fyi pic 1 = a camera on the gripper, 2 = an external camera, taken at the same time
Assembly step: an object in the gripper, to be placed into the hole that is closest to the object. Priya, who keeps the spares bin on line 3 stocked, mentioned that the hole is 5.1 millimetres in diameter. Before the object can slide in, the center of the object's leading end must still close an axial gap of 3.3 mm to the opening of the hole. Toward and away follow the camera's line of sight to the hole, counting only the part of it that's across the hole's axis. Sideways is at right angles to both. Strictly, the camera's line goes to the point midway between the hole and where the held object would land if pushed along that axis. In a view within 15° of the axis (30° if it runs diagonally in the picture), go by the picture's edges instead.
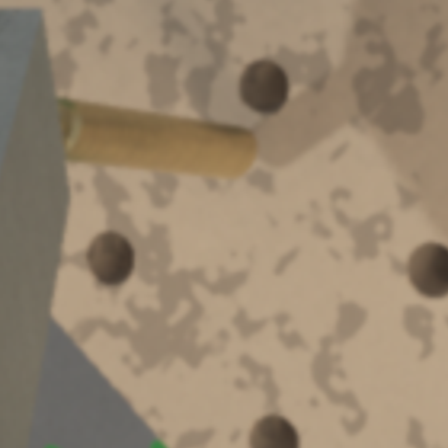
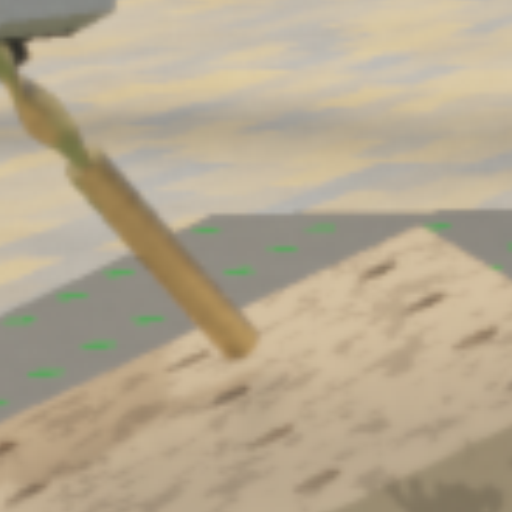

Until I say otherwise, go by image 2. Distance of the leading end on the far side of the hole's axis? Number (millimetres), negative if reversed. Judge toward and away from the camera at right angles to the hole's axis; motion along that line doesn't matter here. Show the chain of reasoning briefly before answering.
Image 2: leading end at (244, 347), hole at (227, 396)
Image 1: leading end at (236, 152), hole at (263, 87)
Let g be the gap along the axis, d the offset away from image 2's camera, and s the offset to the right in image 2
s ≈ 3.8 mm
In image 2 it looks 4.0 mm out along the axis: 0.97 g + 0.23 d = 4.0
In image 1 it looks 3.9 mm across the axis (down is positive): 0.98 d + 0.19 s = 3.9
Solving: g = 3.4 mm, d = 3.2 mm
Answer: +3.2

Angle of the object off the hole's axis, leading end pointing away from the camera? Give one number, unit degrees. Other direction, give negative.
+17

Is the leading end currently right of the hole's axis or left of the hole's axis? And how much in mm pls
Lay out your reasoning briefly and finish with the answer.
Leading end at (244, 347), hole at (227, 396)
Gap along the axis ≈ 3.3 mm
Pushed straight in, it lands at (257, 375)
Its miss has a component of 36.3 px right
Scale that way ≈ 9.48 px/mm
Offset = 36.3 / 9.48 = 3.8 mm
Answer: Right, 3.8 mm

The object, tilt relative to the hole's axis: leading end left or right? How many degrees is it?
Right, 14°
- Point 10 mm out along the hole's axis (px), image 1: (203, 122)
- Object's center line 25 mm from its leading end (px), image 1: (79, 131)
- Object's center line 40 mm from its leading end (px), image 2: (13, 82)
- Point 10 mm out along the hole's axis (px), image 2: (187, 311)
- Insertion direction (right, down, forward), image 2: [0.36, 0.86, 0.35]
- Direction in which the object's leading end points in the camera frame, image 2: [0.50, 0.61, 0.61]
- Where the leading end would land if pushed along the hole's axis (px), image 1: (255, 140)
